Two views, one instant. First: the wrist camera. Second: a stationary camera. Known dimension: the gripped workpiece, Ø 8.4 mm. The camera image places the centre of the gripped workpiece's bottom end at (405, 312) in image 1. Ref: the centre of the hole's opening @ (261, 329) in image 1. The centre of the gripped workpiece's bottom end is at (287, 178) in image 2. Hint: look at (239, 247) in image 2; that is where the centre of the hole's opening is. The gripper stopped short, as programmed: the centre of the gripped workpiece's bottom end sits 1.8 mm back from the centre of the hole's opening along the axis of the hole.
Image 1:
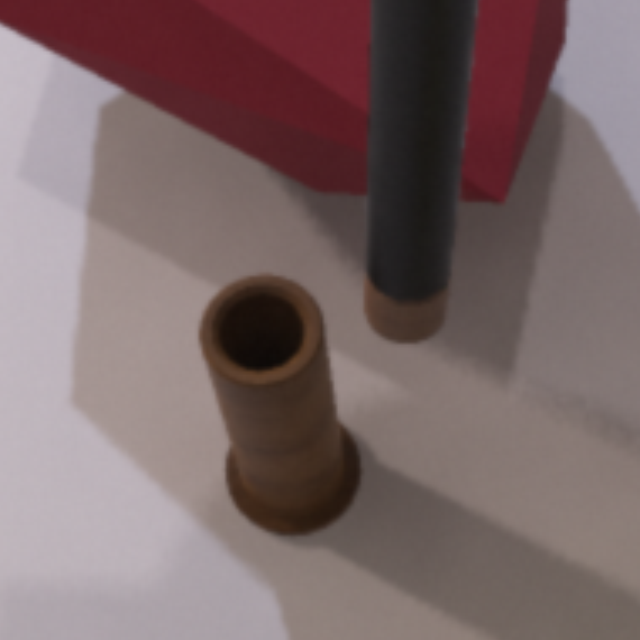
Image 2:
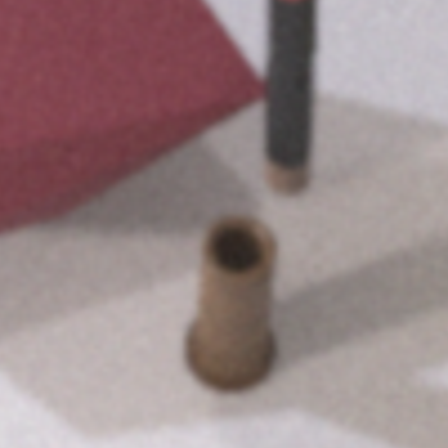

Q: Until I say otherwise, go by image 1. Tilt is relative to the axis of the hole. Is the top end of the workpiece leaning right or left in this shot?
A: Right.
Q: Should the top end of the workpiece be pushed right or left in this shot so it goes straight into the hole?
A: Left.
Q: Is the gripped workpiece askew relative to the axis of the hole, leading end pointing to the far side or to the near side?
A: near side
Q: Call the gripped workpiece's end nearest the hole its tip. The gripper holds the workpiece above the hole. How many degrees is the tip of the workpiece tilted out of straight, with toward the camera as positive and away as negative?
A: +4.3°
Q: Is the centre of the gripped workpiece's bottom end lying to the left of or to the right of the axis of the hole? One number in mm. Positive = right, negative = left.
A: 14.7
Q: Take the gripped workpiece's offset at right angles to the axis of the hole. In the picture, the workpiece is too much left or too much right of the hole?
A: Too much right
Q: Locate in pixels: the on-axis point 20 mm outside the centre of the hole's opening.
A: (240, 234)
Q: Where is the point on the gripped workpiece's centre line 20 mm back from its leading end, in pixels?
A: (412, 199)
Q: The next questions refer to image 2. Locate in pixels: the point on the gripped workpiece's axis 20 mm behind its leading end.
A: (289, 113)
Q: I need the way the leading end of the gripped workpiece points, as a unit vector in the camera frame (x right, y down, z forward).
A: [0.04, 0.68, 0.73]
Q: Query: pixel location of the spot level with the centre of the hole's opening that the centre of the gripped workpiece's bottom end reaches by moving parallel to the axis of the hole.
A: (286, 183)
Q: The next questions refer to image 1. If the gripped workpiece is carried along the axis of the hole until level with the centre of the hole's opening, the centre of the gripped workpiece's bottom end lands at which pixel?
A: (405, 320)
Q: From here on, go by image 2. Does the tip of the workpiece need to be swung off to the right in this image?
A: No.
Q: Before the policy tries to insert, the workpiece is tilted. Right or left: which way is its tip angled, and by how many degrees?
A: Right, 2.6 degrees
